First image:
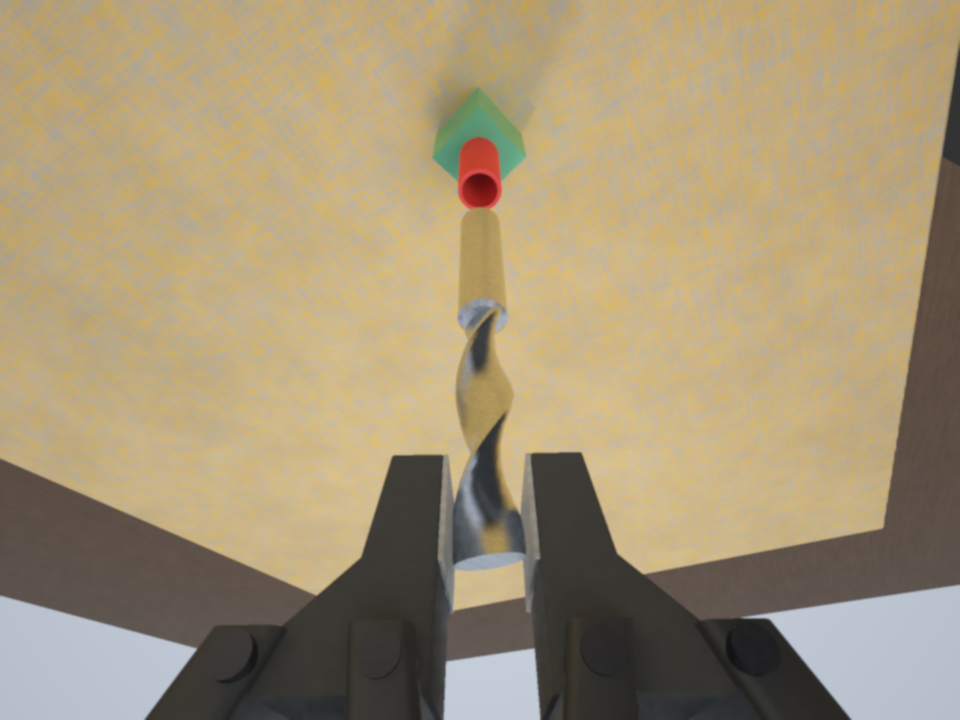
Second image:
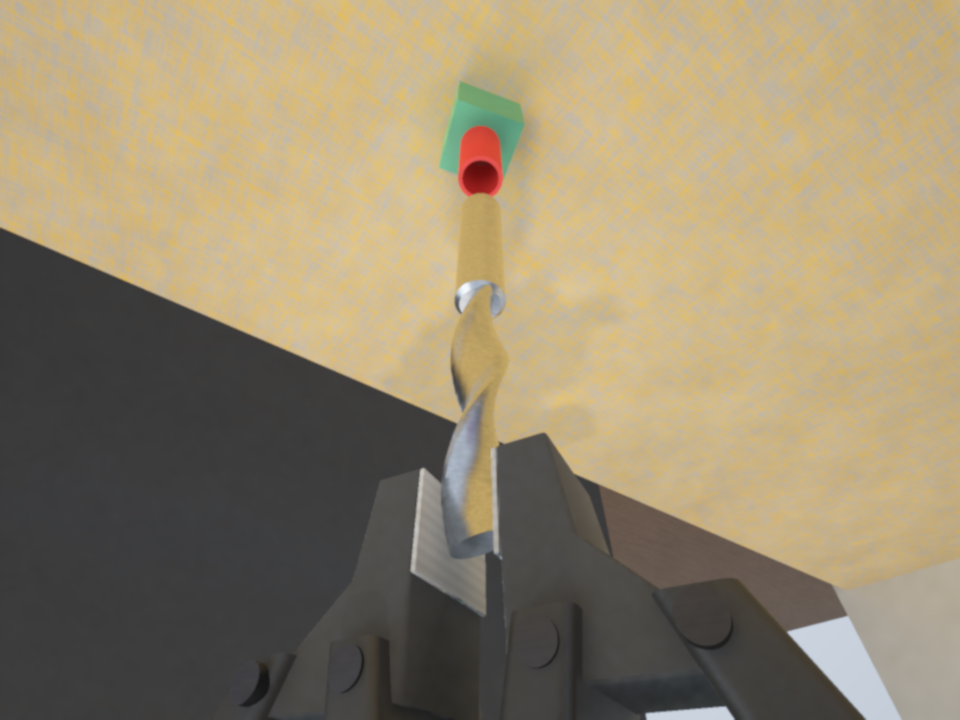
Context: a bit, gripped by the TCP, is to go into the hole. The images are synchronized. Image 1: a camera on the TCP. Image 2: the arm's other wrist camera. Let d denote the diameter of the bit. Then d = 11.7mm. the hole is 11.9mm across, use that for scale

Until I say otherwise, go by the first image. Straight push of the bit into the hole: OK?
Yes. It's lined up and straight, so push it straight in.
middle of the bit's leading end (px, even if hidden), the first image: (480, 223)
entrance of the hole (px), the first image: (479, 190)
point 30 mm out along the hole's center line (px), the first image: (480, 238)
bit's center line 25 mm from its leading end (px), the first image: (481, 272)
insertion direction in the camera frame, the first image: [-0.01, -0.71, 0.71]
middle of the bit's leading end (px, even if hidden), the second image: (480, 210)
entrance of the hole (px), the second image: (480, 178)
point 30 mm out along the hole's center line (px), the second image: (480, 224)
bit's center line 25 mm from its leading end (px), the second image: (480, 257)
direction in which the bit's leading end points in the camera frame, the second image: [0.00, -0.70, 0.71]
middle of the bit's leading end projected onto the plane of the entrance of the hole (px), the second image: (480, 178)
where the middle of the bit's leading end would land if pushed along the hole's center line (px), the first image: (479, 190)

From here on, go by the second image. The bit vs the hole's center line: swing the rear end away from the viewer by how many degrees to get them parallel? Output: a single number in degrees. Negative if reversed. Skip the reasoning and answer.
0
